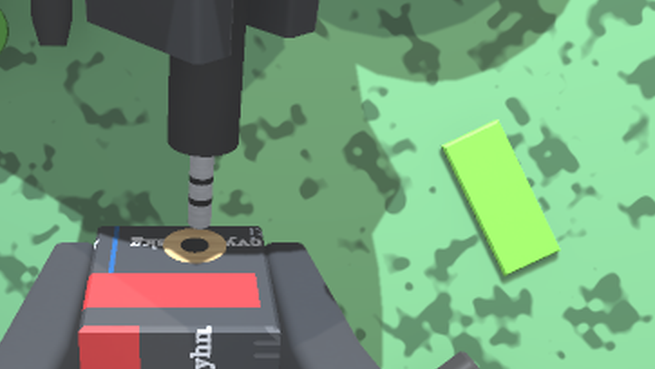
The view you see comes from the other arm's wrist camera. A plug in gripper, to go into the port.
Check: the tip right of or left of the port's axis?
Right
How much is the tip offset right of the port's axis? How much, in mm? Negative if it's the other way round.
0.6
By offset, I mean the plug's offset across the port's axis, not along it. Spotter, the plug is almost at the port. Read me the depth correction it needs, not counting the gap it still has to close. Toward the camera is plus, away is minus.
+2.4 mm
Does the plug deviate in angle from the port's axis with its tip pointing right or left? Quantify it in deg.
Left, 1.6°
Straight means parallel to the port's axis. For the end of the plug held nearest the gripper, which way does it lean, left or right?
right
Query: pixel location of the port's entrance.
[194, 245]
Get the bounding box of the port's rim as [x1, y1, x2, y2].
[180, 237, 209, 253]
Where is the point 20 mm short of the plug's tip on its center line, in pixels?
[204, 102]
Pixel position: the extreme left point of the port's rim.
[180, 245]
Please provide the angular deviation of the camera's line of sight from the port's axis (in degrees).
58.0°
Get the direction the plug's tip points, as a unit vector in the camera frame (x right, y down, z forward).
[-0.03, 0.92, 0.40]
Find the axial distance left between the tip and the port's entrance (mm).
2.0 mm
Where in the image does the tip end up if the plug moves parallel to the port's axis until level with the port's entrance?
[199, 236]
